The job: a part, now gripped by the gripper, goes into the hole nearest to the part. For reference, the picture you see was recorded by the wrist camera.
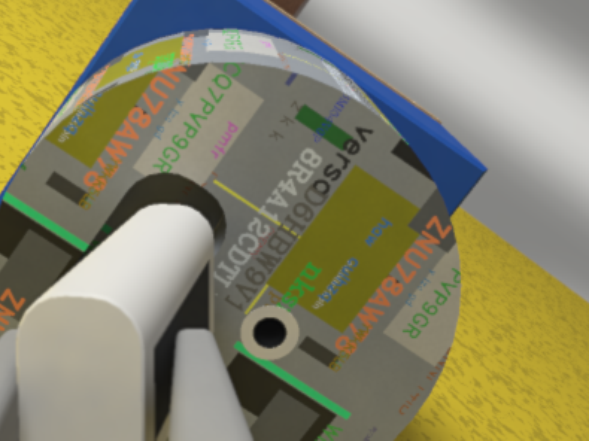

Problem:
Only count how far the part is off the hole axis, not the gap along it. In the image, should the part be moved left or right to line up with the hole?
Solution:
Left
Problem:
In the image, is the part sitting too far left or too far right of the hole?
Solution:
Right
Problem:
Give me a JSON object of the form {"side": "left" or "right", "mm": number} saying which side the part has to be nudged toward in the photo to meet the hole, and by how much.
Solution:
{"side": "left", "mm": 4}
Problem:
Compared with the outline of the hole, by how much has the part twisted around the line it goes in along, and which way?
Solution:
Anticlockwise, 35°.
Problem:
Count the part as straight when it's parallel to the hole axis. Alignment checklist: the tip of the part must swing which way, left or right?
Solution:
left
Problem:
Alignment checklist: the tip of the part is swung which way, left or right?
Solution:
right
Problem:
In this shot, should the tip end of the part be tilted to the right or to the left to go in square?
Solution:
It should be tilted to the left.
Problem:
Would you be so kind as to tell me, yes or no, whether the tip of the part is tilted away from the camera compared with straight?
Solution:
Yes
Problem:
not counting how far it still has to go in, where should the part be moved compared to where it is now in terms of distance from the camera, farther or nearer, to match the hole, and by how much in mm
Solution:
nearer, 3 mm
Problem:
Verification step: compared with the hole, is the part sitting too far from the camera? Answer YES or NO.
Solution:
YES
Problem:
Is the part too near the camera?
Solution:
No
